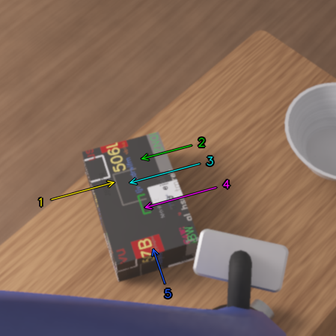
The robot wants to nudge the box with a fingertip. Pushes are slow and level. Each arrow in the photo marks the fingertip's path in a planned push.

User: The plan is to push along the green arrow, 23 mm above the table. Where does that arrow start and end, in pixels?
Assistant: From (191, 145) to (141, 158)

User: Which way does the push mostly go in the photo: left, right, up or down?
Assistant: left

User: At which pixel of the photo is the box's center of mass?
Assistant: (139, 204)

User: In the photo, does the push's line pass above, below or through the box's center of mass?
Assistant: Above it

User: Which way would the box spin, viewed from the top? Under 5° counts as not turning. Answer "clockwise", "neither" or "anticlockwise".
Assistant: anticlockwise
